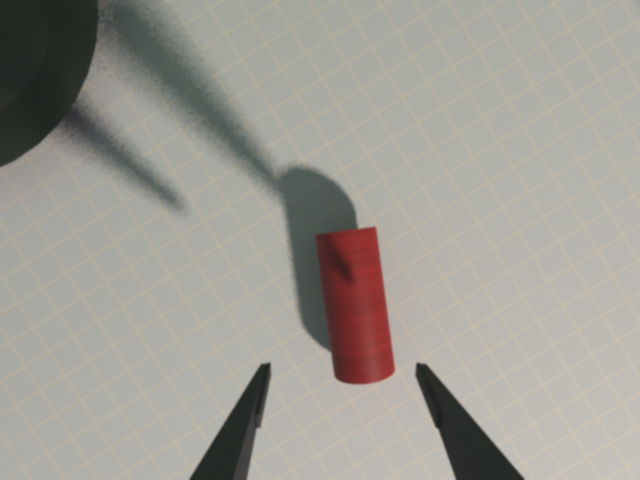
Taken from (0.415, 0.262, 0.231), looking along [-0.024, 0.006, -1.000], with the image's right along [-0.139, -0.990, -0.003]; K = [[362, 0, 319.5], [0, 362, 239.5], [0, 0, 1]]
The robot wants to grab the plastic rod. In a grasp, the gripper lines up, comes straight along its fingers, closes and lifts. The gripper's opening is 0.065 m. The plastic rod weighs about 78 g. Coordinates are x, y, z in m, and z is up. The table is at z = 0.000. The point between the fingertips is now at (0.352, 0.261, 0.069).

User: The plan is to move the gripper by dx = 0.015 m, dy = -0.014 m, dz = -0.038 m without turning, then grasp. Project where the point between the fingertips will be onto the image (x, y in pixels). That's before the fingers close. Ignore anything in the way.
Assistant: (359, 313)

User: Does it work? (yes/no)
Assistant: no
